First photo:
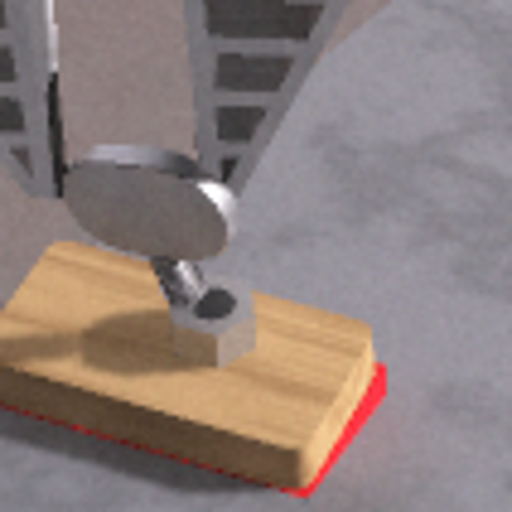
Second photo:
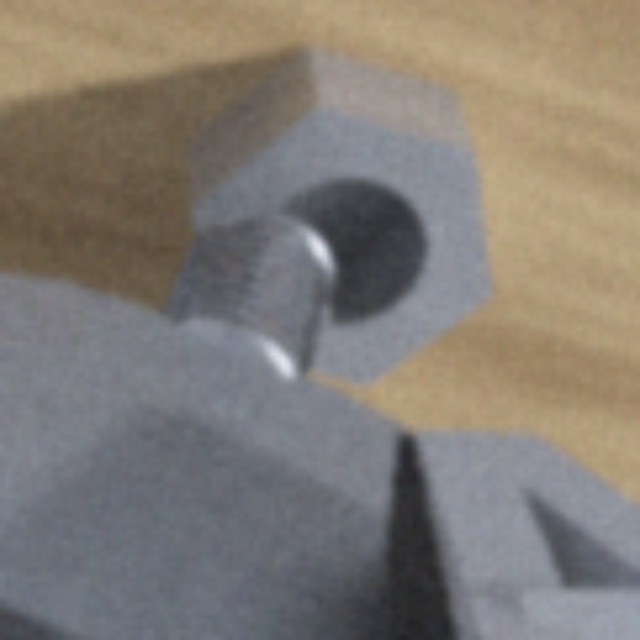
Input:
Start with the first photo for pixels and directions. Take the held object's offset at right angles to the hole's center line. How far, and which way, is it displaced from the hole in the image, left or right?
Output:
4.6 mm left
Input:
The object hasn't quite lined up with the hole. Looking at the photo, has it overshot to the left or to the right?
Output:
It has overshot to the left.
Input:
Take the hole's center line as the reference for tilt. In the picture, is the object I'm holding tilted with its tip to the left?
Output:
No
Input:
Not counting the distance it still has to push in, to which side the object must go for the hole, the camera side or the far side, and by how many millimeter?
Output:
To the camera side, 0.8 mm.
